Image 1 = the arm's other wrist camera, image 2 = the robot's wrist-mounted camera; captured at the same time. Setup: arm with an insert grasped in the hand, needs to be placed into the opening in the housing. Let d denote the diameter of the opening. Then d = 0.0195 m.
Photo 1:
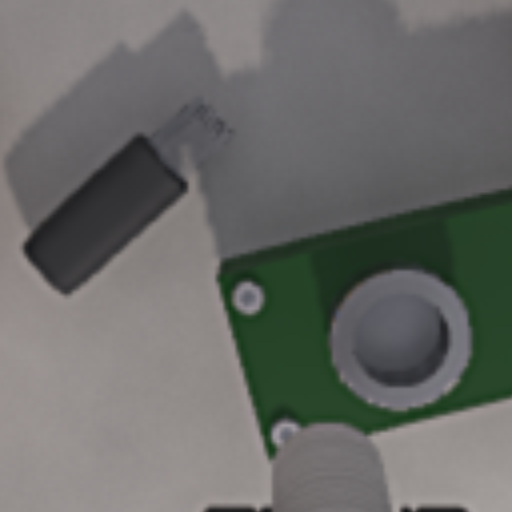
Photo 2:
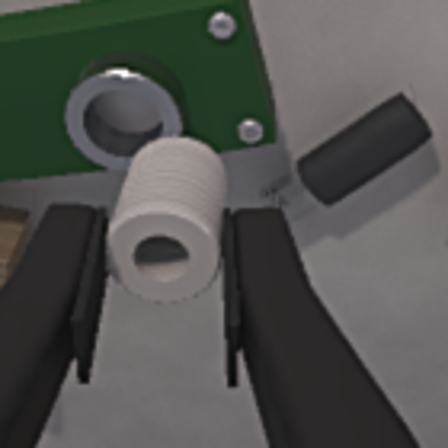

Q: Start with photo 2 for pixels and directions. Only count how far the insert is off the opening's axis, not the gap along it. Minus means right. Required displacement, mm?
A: 14 mm

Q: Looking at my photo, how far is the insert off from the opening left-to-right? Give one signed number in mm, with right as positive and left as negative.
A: +14 mm

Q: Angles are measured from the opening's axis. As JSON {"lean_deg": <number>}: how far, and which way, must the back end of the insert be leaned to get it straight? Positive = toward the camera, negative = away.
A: {"lean_deg": -7.4}

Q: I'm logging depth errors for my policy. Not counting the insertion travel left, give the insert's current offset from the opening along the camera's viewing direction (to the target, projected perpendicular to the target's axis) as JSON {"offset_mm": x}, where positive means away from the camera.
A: {"offset_mm": -16}

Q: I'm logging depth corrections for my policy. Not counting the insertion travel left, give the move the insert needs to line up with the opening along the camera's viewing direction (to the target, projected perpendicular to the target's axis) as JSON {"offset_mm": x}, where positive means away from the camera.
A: {"offset_mm": 16}
